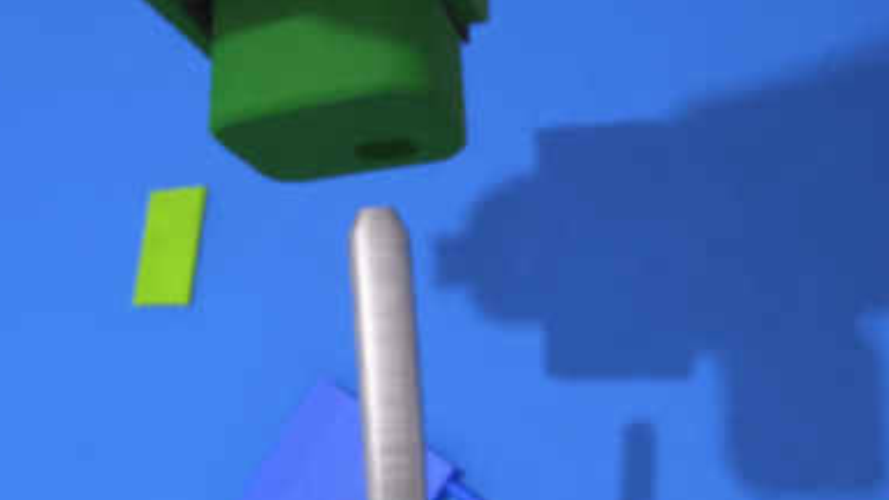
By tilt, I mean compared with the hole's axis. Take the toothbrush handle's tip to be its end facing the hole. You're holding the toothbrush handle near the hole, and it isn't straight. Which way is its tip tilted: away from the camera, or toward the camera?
toward
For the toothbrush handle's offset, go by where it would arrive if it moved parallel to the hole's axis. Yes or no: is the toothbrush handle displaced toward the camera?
Yes
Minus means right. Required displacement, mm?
-2 mm
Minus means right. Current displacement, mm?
2 mm
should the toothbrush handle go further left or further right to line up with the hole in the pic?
further right
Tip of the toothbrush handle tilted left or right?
Left
